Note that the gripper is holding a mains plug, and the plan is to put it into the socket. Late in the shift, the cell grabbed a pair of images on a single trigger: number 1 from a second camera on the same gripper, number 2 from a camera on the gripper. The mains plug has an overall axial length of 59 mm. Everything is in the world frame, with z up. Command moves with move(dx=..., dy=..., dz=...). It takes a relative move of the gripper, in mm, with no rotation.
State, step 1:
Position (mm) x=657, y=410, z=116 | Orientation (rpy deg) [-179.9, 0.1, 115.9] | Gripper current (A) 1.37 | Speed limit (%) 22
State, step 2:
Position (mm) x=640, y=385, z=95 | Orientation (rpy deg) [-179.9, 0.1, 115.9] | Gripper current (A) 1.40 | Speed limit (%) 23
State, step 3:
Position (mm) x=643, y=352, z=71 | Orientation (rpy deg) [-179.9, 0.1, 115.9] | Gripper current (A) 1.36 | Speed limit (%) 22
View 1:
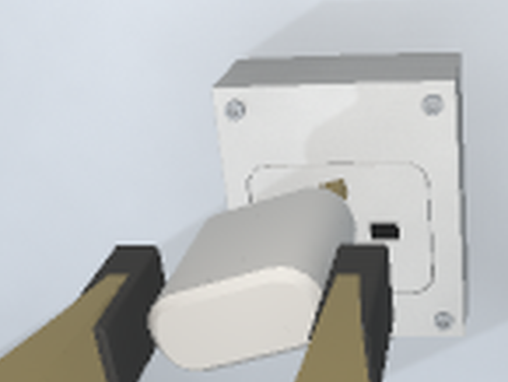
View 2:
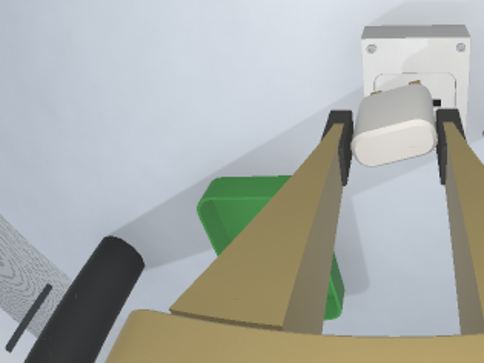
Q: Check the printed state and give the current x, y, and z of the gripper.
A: x=643, y=352, z=71
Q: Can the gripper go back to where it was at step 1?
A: move(dx=14, dy=58, dz=45)
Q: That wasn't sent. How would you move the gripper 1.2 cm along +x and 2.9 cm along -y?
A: move(dx=12, dy=-29, dz=0)
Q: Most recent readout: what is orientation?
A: [-179.9, 0.1, 115.9]
